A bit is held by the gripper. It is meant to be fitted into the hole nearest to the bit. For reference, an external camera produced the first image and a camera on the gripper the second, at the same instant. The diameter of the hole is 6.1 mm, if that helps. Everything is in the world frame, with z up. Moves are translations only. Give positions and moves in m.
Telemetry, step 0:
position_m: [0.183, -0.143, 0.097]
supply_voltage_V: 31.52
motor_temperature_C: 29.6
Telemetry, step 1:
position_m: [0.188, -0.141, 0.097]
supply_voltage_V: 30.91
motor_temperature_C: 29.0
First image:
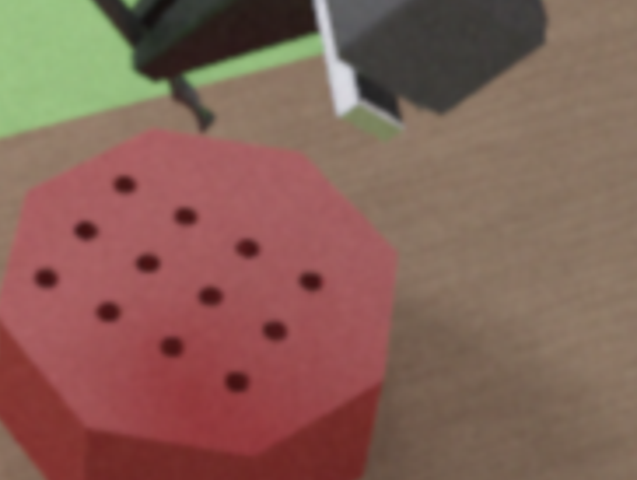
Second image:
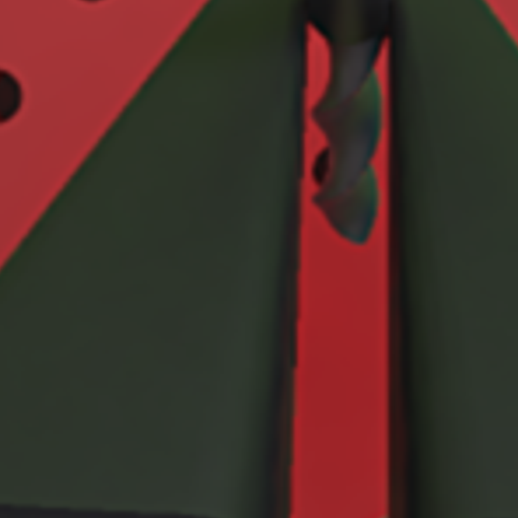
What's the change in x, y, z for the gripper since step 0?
[0.005, 0.002, 0.000]
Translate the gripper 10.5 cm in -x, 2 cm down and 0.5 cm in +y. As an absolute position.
[0.083, -0.136, 0.077]
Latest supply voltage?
30.91 V
